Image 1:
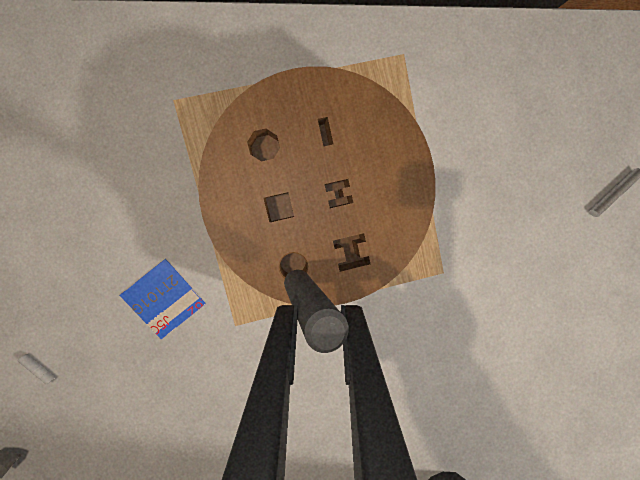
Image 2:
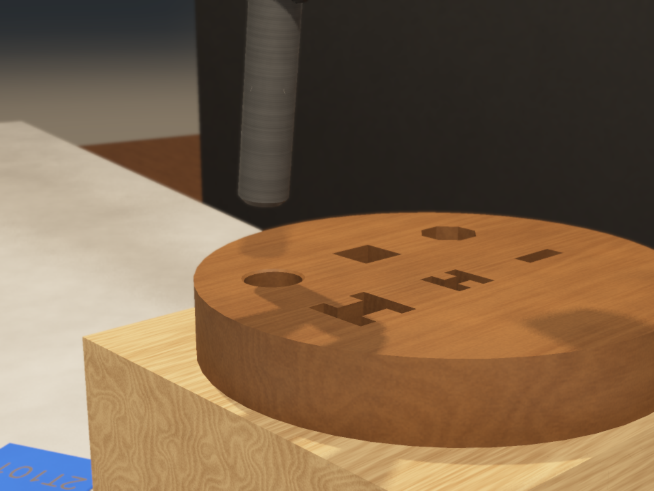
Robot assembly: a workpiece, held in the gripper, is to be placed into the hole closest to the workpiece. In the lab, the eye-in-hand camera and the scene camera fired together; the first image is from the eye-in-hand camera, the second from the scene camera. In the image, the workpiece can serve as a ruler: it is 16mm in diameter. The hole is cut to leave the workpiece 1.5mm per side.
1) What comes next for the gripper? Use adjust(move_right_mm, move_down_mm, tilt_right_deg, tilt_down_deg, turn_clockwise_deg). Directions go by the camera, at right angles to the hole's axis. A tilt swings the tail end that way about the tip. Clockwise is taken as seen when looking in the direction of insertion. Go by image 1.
adjust(-1.9, -3.9, -6, 2, 0)
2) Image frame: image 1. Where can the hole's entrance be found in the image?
(293, 266)
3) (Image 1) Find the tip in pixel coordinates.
(297, 282)
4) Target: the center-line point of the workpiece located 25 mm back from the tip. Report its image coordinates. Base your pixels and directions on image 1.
(303, 292)
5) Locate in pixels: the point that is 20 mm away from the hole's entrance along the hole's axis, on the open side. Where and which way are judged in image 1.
(293, 273)
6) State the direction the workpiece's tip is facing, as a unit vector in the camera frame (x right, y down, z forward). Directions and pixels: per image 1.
[-0.20, -0.07, 0.98]
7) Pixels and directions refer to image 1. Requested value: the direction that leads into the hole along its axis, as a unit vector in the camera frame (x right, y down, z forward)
[-0.09, -0.10, 0.99]
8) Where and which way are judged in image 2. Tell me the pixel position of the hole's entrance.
(273, 277)
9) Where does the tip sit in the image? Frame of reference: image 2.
(263, 201)
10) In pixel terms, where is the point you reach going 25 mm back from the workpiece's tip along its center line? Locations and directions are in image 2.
(267, 123)
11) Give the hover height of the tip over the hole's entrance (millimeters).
26.2 mm
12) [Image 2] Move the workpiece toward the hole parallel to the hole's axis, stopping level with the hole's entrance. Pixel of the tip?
(264, 281)
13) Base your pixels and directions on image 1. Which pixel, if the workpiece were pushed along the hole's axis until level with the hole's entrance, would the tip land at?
(296, 272)
